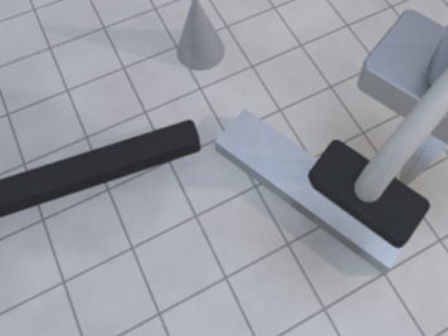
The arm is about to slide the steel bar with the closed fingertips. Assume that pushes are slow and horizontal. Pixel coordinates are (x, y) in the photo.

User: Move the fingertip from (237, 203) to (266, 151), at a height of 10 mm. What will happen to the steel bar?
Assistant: It slides, and turns clockwise by about 15° (seen from above).
